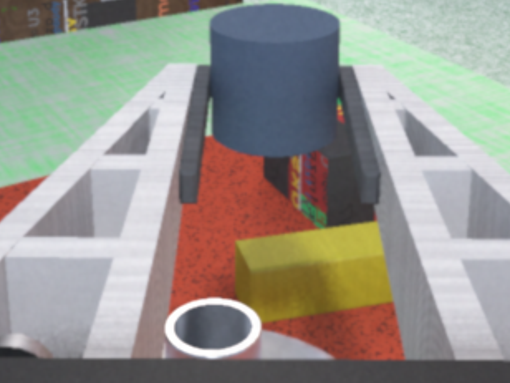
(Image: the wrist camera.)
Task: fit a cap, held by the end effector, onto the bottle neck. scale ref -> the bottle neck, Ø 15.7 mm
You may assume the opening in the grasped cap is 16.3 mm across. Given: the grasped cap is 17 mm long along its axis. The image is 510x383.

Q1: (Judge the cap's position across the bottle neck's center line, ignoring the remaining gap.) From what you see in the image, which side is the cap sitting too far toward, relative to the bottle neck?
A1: The right
